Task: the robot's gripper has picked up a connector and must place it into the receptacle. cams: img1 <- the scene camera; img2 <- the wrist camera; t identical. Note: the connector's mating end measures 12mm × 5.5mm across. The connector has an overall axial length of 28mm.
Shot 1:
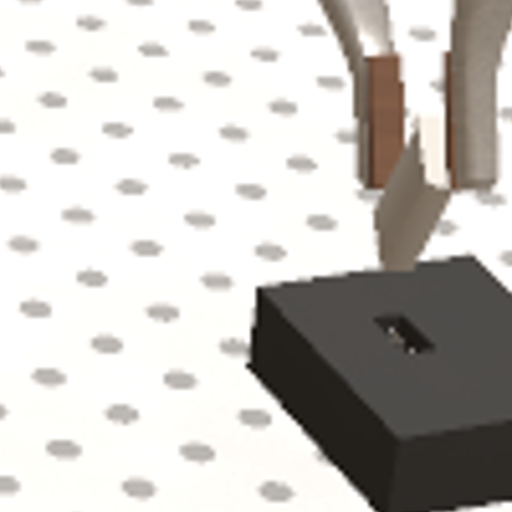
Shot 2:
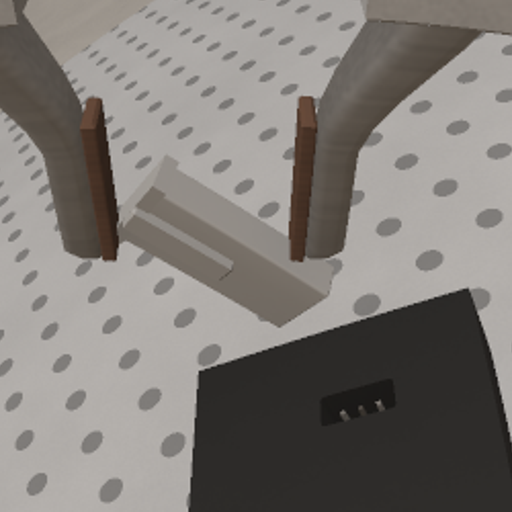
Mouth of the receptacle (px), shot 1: (403, 333)
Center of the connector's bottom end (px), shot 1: (391, 242)
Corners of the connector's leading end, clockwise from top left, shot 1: (371, 210), (402, 212), (412, 273), (380, 272)
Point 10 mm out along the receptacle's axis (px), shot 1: (411, 282)
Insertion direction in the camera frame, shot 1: [-0.05, 0.88, 0.47]
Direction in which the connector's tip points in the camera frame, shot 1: [-0.14, 0.55, 0.82]
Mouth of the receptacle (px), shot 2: (357, 402)
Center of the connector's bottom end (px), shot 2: (306, 298)
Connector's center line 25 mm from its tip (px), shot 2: (157, 209)
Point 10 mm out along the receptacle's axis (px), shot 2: (333, 363)
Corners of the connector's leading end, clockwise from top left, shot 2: (286, 300), (336, 266), (329, 296), (279, 329)
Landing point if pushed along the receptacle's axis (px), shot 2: (353, 376)
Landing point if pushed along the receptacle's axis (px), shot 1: (377, 338)
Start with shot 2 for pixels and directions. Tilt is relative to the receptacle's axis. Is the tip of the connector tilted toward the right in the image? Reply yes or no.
yes
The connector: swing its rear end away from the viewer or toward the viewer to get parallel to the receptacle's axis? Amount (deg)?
Toward, 15°
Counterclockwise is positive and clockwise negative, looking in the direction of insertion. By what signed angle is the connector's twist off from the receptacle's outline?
-15°
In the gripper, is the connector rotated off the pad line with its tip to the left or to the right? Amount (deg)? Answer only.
Right, 55°
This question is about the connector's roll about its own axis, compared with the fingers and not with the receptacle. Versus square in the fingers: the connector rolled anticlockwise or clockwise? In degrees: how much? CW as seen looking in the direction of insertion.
Clockwise, 23°
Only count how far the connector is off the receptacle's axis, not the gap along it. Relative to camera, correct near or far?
Near
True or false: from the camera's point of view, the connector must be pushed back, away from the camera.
False
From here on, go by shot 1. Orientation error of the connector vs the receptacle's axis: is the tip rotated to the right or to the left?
Left
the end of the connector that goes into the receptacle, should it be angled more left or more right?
right
